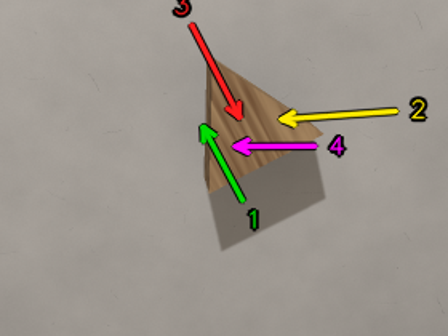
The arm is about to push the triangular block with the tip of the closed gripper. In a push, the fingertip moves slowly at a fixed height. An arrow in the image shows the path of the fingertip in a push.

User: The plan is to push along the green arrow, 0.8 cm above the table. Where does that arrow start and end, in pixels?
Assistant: From (242, 200) to (203, 126)

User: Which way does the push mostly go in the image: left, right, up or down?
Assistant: up

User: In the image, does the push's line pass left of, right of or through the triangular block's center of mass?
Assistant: Left of it

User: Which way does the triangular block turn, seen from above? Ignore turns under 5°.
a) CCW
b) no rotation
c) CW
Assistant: c
